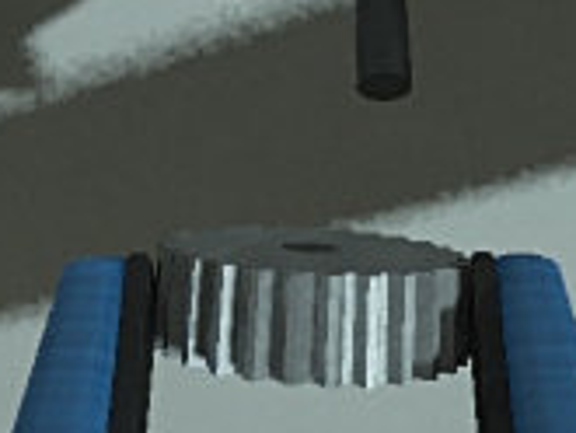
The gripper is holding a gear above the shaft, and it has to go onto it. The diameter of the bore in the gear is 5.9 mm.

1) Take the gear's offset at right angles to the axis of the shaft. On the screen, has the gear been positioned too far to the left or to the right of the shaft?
It has been positioned too far to the left.

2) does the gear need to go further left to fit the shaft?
no

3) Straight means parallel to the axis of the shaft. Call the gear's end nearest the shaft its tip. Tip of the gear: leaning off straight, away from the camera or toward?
Toward

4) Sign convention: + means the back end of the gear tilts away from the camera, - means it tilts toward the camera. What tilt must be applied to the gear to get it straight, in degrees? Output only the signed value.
-29.4

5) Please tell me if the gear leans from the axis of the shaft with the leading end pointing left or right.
Right
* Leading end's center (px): (314, 248)
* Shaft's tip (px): (384, 87)
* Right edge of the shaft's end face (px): (412, 86)
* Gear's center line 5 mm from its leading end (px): (311, 311)
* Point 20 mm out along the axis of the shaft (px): (394, 304)
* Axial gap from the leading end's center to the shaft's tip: 15 mm
